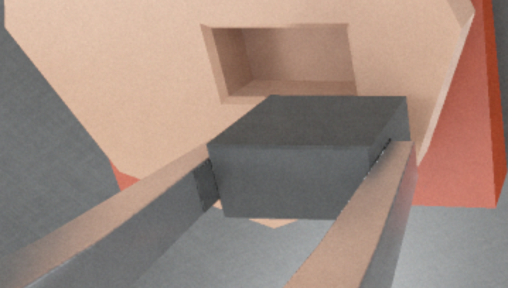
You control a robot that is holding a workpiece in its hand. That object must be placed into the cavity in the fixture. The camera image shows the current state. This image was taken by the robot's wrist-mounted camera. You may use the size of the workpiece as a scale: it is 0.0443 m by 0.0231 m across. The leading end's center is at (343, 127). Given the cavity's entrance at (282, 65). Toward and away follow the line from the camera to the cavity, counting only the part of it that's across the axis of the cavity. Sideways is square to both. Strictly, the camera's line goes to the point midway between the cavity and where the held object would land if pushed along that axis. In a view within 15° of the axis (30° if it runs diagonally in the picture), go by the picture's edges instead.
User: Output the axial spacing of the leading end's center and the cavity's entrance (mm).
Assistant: 3 mm
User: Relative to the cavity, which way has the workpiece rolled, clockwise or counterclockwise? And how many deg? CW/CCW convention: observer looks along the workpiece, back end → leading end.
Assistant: Clockwise, 0.9°
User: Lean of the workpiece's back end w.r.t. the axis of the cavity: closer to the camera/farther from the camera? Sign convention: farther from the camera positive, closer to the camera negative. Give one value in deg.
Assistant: -3.4
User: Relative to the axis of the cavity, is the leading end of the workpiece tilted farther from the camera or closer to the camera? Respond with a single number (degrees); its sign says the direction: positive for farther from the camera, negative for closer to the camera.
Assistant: 3.4
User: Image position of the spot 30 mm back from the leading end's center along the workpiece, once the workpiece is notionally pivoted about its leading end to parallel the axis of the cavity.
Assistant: (300, 173)
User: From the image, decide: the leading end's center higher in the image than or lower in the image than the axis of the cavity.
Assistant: Lower
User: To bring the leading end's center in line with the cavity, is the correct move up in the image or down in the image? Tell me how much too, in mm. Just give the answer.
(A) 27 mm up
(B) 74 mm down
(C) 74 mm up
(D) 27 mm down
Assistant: A
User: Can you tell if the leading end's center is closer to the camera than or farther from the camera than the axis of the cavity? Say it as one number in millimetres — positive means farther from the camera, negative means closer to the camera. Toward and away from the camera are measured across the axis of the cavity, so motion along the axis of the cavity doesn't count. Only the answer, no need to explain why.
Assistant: -2
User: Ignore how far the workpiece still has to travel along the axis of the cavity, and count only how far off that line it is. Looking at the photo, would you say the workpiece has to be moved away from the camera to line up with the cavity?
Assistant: Yes
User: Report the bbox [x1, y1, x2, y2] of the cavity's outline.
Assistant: [206, 29, 355, 100]
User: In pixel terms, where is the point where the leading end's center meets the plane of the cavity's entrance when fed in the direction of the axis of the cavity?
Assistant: (346, 123)
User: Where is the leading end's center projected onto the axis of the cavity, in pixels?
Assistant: (278, 68)
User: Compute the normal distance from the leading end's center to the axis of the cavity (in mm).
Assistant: 27 mm
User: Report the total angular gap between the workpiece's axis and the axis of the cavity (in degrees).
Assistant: 3.5°
